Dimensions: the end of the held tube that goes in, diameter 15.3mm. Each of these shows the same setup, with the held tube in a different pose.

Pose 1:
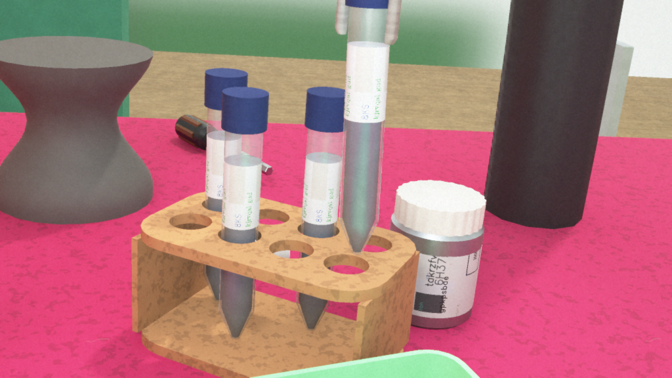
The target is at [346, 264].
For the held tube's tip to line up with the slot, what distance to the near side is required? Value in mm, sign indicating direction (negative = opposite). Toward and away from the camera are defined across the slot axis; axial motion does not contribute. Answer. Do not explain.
1

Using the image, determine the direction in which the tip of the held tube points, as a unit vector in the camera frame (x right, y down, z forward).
[-0.04, 0.95, 0.32]

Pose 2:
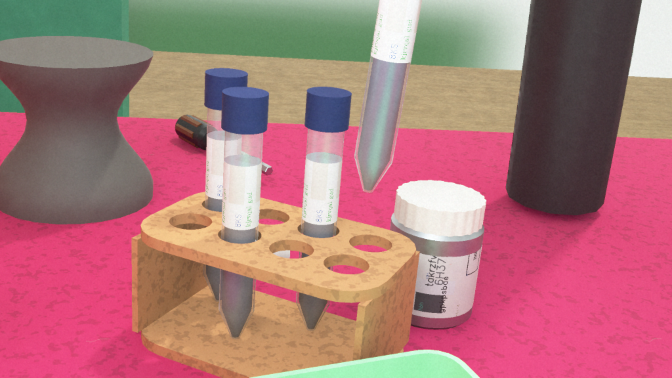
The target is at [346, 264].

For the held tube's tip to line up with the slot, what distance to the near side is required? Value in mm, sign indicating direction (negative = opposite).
15

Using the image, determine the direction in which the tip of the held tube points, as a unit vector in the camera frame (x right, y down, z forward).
[-0.15, 0.92, 0.36]

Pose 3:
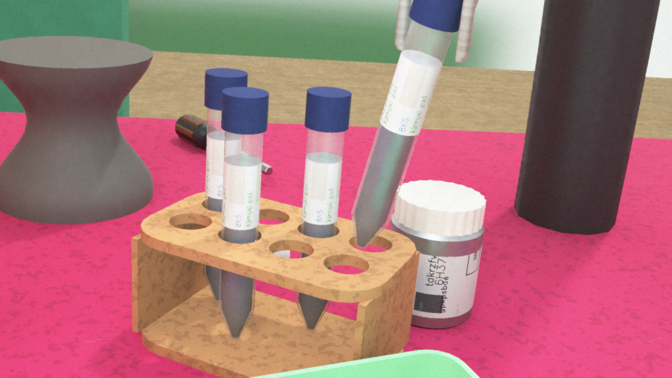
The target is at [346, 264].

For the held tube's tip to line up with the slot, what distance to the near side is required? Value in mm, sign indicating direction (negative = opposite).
8

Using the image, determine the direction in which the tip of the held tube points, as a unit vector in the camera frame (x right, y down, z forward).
[-0.25, 0.85, 0.46]

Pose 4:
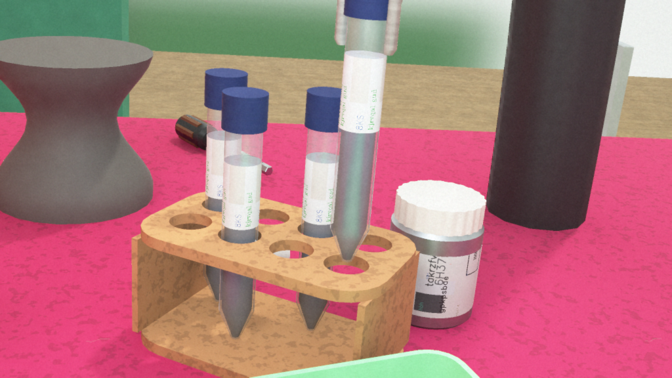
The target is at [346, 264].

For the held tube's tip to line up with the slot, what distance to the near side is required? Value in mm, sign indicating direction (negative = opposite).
0

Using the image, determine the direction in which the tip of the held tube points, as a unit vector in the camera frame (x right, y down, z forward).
[-0.08, 0.94, 0.34]

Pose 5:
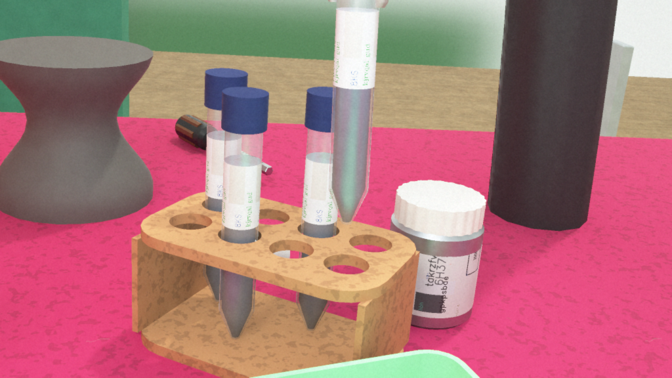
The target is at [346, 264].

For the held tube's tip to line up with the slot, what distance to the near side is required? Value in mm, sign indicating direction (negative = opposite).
2

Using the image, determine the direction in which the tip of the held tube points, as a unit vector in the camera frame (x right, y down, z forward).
[-0.04, 0.95, 0.32]

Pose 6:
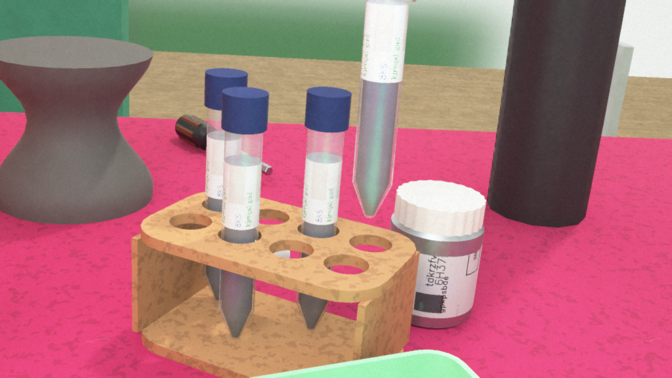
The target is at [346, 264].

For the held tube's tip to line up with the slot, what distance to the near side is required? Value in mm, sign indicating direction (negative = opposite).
2

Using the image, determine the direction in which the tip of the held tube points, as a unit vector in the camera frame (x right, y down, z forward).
[-0.07, 0.94, 0.33]

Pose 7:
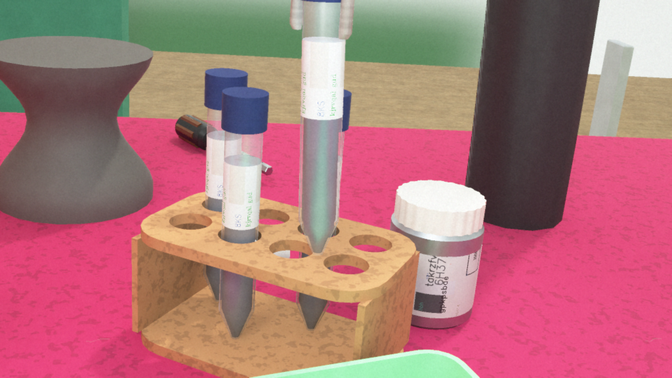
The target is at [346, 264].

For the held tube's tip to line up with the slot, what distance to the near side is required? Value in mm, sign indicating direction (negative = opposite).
-7

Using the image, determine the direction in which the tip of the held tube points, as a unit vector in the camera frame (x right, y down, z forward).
[-0.03, 0.95, 0.31]

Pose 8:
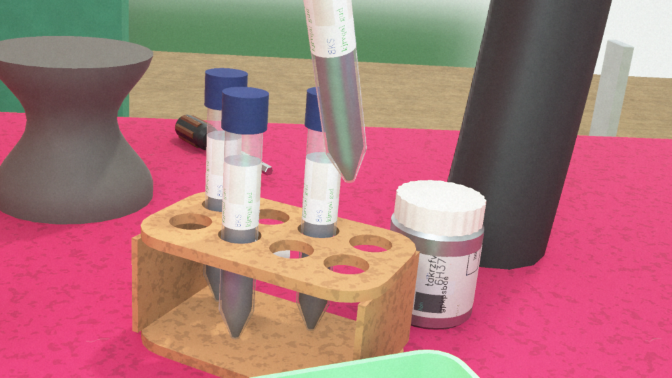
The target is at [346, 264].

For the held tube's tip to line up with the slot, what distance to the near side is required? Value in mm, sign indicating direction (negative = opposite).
-5

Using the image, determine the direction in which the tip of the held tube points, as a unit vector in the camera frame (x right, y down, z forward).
[0.11, 0.81, 0.57]
